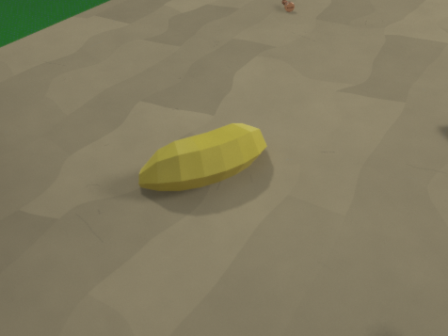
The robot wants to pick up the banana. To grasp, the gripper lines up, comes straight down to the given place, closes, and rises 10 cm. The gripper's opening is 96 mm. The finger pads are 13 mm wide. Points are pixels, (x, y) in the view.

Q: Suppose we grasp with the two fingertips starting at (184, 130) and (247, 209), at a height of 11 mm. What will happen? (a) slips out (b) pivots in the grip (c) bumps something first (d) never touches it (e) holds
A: e
